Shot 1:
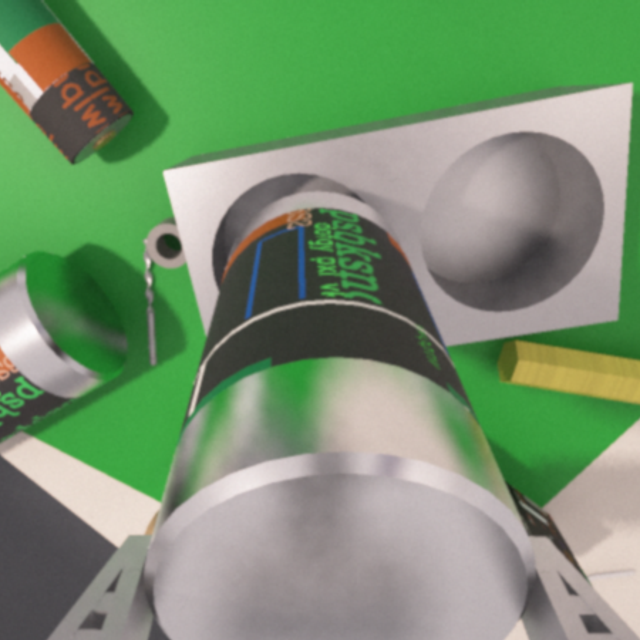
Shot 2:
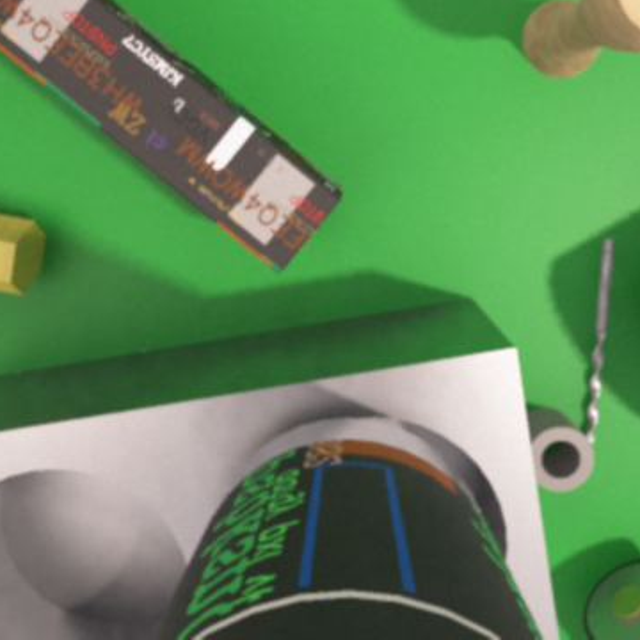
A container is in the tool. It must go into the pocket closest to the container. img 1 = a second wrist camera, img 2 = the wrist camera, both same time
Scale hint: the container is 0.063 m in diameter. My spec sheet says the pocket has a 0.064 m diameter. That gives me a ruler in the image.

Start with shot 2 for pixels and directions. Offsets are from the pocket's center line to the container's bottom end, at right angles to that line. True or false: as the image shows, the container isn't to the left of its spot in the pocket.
False
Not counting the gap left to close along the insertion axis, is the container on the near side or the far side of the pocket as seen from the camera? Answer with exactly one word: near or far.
near
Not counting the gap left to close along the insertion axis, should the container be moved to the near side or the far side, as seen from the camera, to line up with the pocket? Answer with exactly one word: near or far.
far
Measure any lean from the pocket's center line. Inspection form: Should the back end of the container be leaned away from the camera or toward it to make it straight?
The back end should be leaned 7° away from the camera.
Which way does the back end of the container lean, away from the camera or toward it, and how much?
Toward the camera, 7 degrees.
